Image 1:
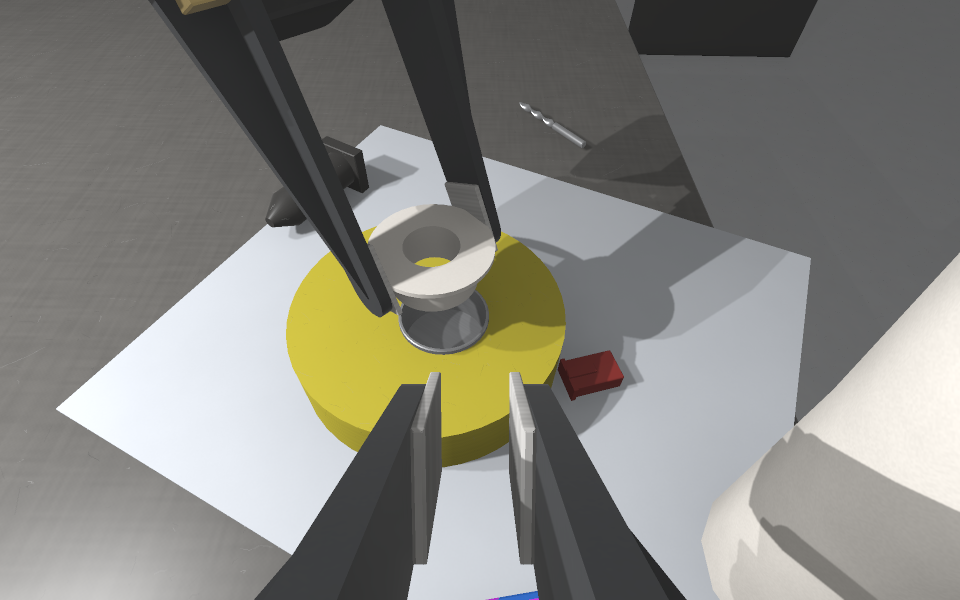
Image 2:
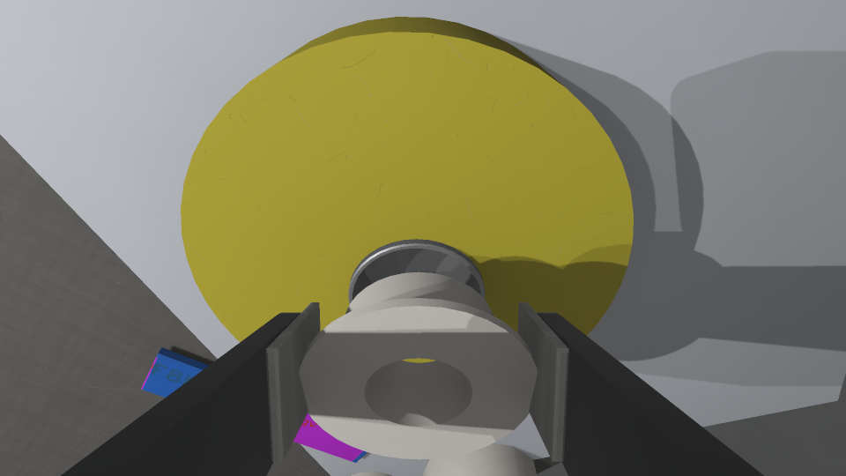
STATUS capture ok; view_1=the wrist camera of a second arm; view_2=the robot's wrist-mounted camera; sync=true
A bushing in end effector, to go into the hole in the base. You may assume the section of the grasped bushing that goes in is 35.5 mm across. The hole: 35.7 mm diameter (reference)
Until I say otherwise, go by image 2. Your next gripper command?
Shift the bushing 0.7 mm left and 6.1 mm to the far side. Then slide it straight in.
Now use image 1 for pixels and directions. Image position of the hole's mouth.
(443, 313)
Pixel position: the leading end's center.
(433, 276)
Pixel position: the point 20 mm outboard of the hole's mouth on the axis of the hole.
(441, 282)
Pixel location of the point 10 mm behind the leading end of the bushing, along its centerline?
(432, 259)
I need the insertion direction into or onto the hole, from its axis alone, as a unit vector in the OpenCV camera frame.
[-0.02, 0.63, 0.77]
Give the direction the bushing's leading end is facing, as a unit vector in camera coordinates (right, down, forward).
[-0.02, 0.63, 0.77]
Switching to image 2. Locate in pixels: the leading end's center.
(419, 331)
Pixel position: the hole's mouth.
(416, 301)
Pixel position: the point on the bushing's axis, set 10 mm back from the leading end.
(418, 365)
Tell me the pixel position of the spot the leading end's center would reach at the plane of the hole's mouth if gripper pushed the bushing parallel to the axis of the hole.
(419, 284)
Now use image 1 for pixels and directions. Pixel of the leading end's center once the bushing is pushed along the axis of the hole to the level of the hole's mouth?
(436, 304)
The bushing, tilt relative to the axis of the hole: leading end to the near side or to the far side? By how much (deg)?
0°
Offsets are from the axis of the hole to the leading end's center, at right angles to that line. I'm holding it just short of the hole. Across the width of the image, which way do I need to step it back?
To the right.
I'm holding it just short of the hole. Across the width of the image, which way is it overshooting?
To the left.
